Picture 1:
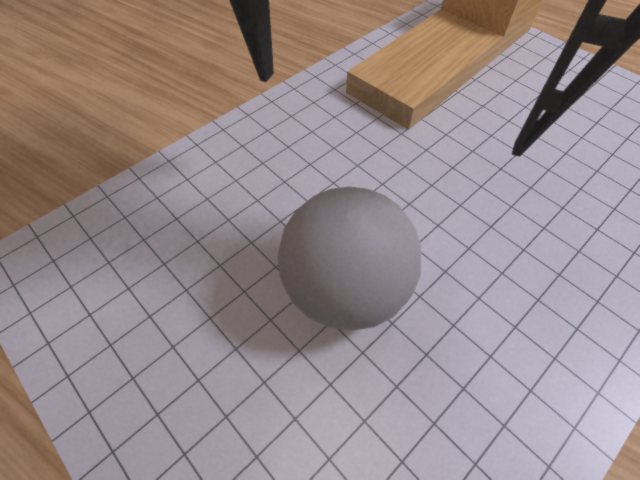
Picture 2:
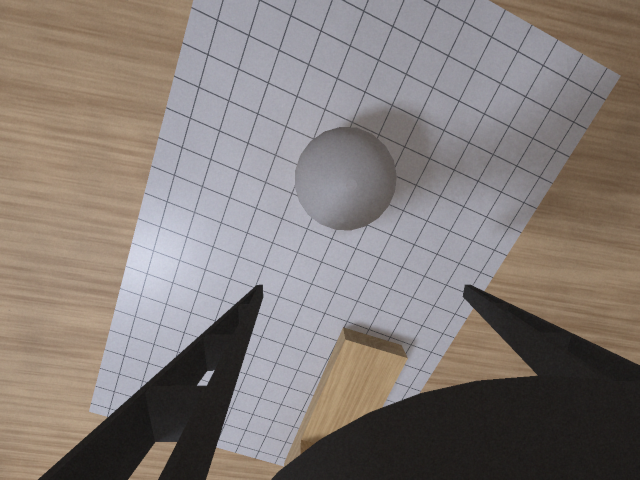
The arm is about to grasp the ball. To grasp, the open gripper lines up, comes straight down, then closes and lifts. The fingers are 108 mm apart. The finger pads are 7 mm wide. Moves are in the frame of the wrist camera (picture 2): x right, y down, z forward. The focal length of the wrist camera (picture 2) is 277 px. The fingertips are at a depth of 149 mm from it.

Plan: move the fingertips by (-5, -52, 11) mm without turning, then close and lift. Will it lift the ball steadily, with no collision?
Yes.
